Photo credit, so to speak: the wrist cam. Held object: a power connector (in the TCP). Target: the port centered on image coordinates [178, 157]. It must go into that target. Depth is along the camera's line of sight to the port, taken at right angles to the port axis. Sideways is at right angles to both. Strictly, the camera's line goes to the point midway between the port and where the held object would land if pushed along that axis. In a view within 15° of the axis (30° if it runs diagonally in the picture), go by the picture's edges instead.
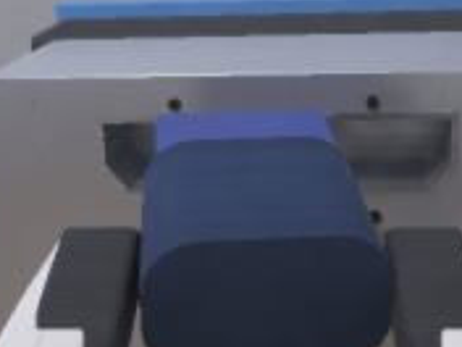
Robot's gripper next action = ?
Tilt the power connector's tail end 15° left, pivoting on its tip. Twist it 3° counterclockwise, as seen from its tail end. Move the power connector 6.9 mm left and 10.5 mm away from the camera. Then push it straight in.
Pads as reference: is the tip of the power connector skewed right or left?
left
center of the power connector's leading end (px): [239, 146]
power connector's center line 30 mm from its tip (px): [260, 263]
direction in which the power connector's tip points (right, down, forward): [-0.10, -0.32, 0.94]
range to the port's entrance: 14.9 cm
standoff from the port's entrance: 11.6 mm
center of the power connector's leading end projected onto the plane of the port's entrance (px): [250, 124]
